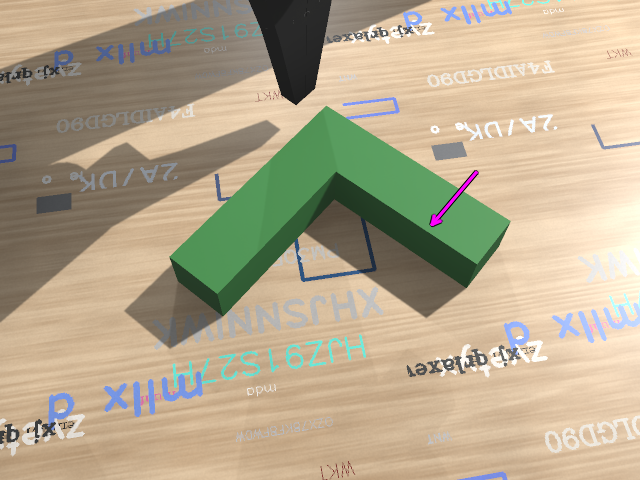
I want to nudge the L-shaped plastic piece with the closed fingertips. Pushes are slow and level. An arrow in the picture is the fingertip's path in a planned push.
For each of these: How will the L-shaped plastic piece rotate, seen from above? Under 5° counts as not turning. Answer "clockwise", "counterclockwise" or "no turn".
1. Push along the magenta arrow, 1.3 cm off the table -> clockwise
